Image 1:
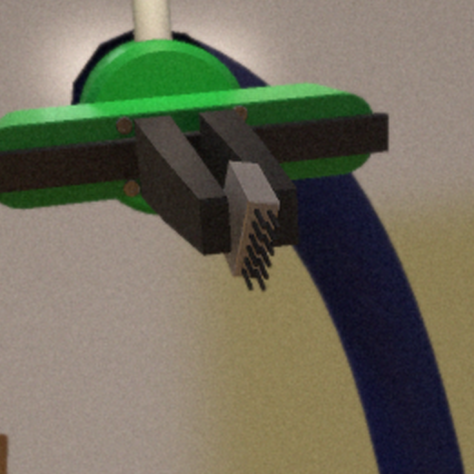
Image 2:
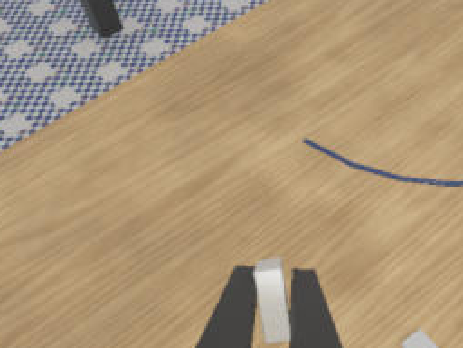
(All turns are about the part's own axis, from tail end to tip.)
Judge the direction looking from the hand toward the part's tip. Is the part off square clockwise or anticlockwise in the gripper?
Anticlockwise

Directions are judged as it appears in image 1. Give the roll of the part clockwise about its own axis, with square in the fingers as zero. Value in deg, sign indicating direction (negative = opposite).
11.7

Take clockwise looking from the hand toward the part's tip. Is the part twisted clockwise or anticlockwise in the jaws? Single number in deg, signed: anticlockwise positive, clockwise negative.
11.7
